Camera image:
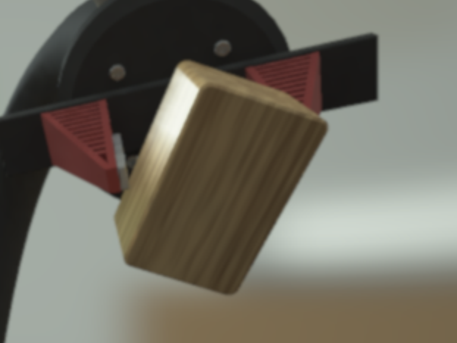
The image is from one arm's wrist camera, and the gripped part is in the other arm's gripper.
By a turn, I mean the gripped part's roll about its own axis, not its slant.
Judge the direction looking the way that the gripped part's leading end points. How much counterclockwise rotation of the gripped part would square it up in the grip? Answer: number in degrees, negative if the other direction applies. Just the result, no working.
-31

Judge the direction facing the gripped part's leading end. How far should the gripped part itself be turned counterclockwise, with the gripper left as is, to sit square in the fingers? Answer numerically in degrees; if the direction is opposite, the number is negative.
31

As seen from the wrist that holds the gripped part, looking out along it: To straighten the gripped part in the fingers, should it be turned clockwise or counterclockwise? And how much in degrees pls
clockwise, 31°

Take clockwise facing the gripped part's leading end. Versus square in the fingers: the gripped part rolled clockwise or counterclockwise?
clockwise
